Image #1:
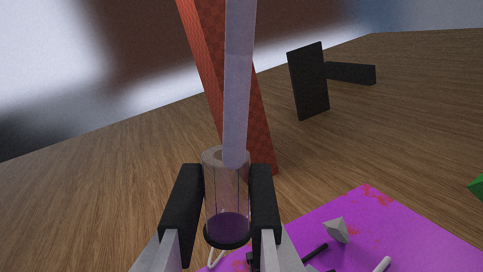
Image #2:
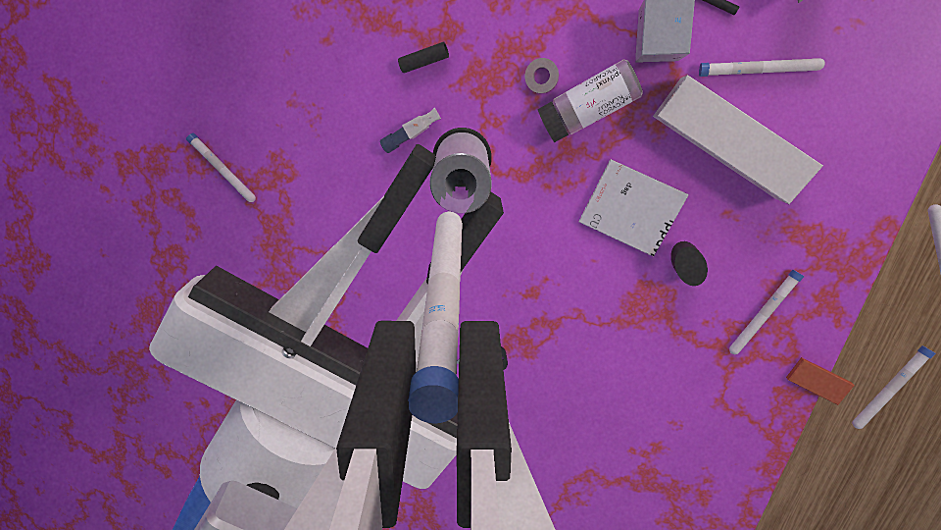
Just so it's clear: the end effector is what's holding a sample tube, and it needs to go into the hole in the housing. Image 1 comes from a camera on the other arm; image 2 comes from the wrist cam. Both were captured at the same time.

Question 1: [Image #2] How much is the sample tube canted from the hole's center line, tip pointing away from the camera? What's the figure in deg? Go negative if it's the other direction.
-6
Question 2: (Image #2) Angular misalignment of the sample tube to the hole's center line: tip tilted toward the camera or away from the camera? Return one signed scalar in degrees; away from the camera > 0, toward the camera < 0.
-6
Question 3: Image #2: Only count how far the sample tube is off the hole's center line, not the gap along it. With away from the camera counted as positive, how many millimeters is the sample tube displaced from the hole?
11 mm
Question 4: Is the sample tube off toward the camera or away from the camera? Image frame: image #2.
away from the camera
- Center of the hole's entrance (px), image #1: [225, 154]
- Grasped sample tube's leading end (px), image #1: [233, 167]
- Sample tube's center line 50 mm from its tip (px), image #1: [240, 15]
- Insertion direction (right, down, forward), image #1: [0.00, 0.91, 0.41]
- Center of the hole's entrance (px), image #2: [460, 184]
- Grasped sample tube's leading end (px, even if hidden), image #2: [449, 219]
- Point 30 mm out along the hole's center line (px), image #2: [459, 214]
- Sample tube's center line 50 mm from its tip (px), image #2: [442, 308]
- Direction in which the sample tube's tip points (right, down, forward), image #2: [0.00, -0.50, 0.87]
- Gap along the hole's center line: 1 mm
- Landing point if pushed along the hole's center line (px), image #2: [449, 218]
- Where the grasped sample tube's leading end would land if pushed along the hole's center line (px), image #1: [233, 169]
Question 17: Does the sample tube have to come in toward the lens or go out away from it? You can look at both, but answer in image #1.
out
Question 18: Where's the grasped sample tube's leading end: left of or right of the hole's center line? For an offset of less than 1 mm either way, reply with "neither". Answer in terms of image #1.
Right
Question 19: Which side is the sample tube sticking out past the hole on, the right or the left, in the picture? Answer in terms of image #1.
right
